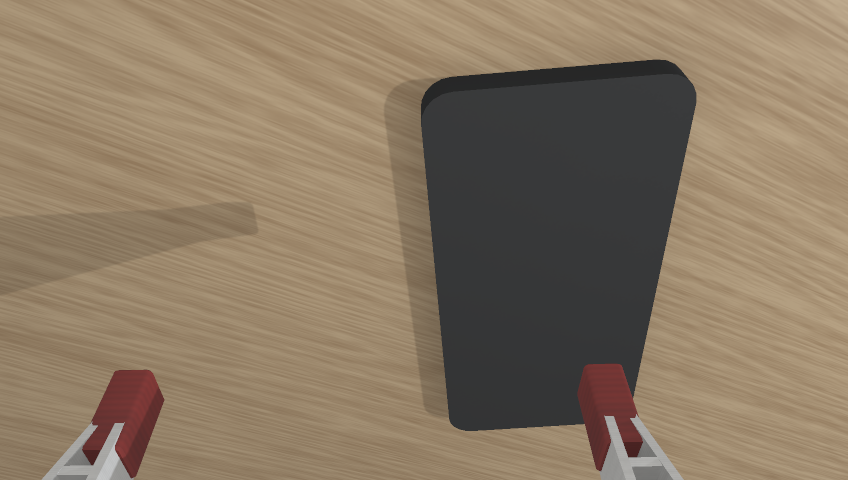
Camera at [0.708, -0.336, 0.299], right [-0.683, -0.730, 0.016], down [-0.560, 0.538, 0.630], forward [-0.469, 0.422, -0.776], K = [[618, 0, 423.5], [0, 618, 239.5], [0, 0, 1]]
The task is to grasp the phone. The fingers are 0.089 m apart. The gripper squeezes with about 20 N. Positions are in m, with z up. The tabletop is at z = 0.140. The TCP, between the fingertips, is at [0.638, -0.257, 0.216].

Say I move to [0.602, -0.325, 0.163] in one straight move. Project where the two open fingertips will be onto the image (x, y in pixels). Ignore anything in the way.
[491, 164] and [832, 161]

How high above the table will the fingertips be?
0.023 m

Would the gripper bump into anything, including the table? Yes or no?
No

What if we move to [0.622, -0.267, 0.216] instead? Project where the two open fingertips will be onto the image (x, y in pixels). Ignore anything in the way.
[250, 395] and [661, 389]

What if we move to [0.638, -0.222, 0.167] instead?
[149, 299] and [448, 295]

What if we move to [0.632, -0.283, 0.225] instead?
[250, 372] and [725, 366]

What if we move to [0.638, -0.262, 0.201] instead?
[194, 317] and [584, 313]

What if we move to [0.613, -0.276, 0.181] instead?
[328, 284] and [667, 281]

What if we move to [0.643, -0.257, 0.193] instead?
[169, 293] and [545, 289]
